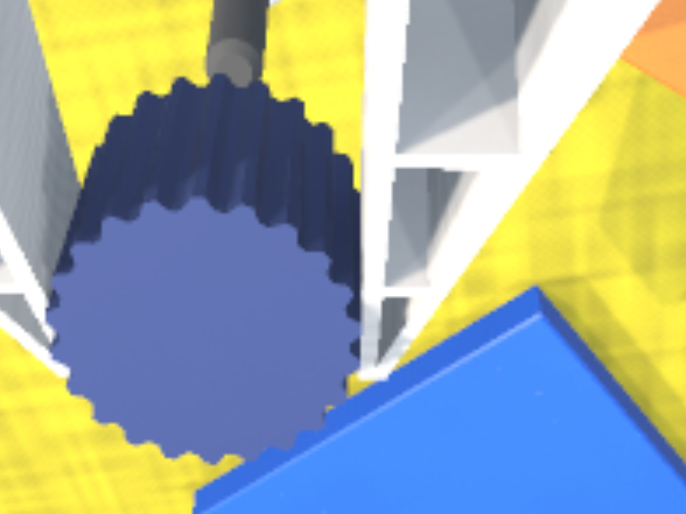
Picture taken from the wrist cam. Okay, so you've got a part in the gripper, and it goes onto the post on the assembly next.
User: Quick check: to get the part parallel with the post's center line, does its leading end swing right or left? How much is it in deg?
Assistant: 1° left

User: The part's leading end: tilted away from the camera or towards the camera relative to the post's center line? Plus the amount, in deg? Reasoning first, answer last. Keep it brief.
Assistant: If it were straight, the part would be seen about 33° from end-on
It's seen about 29° from end-on
Its back end leans 33 - 29 = 4° towards the camera, so its leading end points away from the camera
Final answer: 4° away

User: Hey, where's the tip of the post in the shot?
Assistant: (233, 72)

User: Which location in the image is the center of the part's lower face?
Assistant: (224, 208)

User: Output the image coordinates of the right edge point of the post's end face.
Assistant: (252, 75)

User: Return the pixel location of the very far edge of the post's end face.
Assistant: (231, 89)

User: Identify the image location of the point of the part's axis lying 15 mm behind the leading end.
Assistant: (212, 290)

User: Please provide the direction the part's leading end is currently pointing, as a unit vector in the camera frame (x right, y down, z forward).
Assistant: [-0.01, -0.70, 0.72]

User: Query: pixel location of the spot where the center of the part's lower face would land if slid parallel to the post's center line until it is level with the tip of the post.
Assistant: (238, 84)

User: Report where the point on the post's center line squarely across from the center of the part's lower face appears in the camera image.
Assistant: (219, 196)
